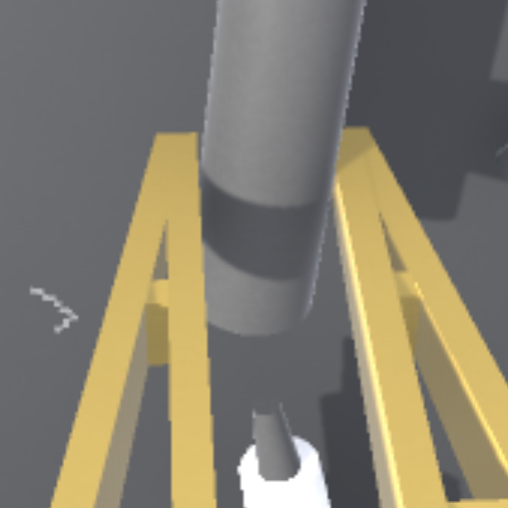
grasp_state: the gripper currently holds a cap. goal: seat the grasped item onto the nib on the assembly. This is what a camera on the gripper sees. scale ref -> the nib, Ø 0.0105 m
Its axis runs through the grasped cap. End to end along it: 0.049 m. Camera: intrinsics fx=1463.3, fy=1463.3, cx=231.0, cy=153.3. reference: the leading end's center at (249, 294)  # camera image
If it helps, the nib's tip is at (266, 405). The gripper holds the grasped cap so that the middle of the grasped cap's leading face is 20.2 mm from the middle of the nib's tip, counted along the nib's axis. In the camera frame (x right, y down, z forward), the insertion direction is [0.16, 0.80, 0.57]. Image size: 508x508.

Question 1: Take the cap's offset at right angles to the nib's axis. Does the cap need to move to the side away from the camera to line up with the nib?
Yes
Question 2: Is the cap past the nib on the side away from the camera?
No
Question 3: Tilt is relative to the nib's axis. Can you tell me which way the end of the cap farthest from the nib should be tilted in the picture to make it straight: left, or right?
Left
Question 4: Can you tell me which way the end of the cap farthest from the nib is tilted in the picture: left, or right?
Right
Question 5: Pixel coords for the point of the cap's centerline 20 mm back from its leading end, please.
(272, 135)
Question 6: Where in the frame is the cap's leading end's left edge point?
(186, 295)
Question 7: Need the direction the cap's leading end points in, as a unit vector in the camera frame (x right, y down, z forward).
[-0.10, 0.82, 0.57]
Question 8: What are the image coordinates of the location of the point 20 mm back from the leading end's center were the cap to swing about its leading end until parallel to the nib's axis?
(216, 137)
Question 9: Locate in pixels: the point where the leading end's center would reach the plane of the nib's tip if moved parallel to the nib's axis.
(277, 430)
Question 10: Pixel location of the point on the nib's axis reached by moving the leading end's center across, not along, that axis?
(237, 270)
